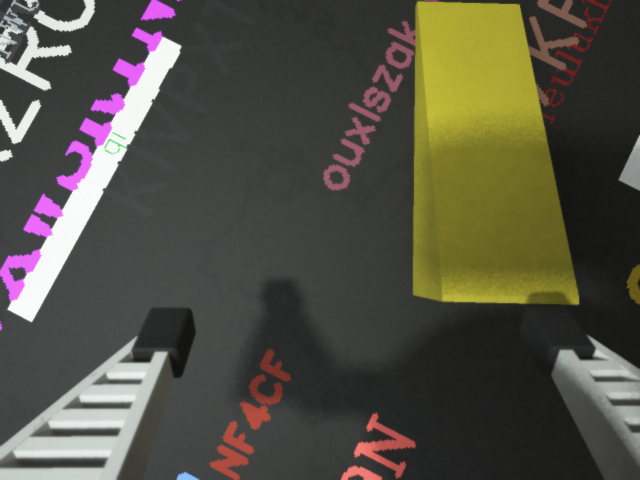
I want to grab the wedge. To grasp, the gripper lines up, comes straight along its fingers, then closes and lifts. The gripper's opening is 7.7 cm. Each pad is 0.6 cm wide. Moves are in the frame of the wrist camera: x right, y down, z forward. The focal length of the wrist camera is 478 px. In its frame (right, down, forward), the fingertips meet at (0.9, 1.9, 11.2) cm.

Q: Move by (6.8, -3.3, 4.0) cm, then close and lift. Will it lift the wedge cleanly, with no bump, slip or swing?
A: No.

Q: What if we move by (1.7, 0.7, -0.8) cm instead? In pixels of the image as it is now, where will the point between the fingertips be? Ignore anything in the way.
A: (439, 358)

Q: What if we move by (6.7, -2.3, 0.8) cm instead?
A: (621, 224)
